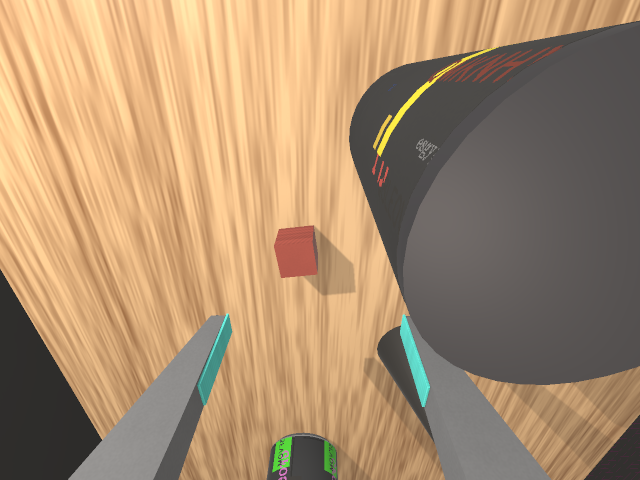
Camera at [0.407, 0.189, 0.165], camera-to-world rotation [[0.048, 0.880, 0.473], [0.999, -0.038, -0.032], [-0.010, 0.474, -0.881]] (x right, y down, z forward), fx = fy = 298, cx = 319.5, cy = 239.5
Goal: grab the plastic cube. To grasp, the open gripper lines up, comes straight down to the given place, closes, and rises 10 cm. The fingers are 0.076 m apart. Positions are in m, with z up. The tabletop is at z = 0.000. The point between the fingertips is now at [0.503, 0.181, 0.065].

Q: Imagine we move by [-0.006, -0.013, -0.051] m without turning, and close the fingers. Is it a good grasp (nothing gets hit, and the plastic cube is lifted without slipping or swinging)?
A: Yes.

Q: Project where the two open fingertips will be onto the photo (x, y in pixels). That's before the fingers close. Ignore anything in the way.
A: [230, 254] and [359, 254]

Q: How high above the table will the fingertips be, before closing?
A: 0.014 m

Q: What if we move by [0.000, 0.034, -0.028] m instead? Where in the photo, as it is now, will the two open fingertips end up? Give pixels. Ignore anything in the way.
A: [308, 282] and [453, 283]

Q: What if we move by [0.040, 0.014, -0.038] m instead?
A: [282, 326] and [404, 326]
